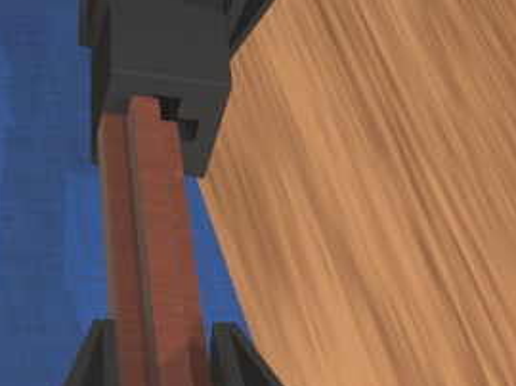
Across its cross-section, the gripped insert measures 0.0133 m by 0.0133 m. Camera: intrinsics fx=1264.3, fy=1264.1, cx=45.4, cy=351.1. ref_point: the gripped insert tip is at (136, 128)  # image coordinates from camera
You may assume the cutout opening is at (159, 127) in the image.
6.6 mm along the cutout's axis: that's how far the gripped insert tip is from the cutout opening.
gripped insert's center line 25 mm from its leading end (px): (146, 224)
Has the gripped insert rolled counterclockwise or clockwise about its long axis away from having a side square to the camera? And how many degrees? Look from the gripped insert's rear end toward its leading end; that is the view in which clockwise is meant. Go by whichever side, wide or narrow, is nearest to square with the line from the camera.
17° clockwise
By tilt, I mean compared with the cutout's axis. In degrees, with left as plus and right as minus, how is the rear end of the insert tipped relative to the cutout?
-2°
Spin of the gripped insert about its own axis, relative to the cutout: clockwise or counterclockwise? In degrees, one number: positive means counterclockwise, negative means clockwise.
-1
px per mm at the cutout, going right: 5.5
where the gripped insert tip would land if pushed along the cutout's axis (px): (136, 105)
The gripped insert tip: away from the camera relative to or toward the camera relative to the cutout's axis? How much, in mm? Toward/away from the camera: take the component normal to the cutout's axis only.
5.2 mm toward
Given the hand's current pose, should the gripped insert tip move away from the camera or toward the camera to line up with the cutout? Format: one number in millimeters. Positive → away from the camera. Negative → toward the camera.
5.2
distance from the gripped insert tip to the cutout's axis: 6.6 mm
